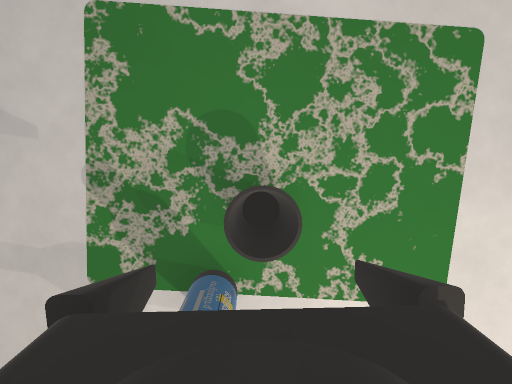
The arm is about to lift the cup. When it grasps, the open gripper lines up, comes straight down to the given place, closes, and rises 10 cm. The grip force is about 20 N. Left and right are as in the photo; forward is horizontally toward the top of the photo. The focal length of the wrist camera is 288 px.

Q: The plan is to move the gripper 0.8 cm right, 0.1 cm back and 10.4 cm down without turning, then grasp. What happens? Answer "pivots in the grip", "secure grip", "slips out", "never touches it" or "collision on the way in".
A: never touches it
